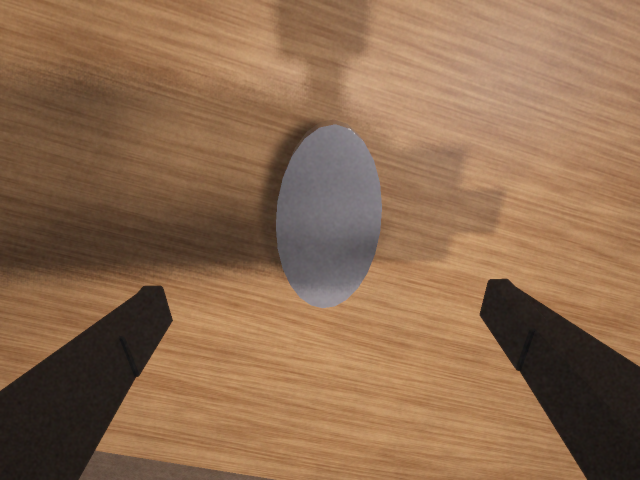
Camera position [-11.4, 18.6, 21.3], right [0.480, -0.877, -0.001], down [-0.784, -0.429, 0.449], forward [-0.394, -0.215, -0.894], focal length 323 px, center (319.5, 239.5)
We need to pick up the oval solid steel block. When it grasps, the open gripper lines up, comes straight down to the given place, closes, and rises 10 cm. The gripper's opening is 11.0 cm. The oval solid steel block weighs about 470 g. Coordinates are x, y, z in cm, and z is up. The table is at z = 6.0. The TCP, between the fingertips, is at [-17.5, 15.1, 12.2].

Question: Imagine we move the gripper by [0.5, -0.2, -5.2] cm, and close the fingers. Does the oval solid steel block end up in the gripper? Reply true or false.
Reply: true

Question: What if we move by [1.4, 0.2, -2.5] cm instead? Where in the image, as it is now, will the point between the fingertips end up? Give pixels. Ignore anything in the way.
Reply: [337, 235]
